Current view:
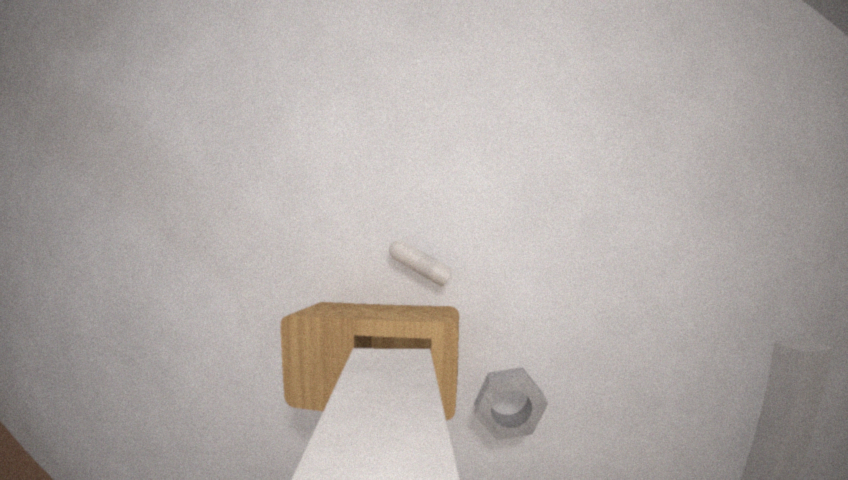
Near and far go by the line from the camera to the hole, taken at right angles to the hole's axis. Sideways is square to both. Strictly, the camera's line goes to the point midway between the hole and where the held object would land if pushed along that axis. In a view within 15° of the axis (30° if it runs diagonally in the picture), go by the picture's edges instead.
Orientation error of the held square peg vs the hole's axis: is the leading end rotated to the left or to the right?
Left

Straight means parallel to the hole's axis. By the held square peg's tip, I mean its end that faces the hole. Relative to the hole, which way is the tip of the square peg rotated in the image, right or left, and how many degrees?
Left, 8 degrees

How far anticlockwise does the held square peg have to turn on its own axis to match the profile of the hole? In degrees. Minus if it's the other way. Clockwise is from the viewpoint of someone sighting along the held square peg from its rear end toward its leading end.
0
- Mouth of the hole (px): (392, 374)
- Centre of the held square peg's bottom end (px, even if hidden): (391, 384)
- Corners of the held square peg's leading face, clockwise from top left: (354, 349), (428, 350), (427, 416), (356, 415)
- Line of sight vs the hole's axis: 21 degrees
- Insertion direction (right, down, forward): [0.12, 0.01, 0.99]
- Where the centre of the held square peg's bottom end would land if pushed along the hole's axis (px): (396, 376)
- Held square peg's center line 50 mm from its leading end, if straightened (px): (367, 428)
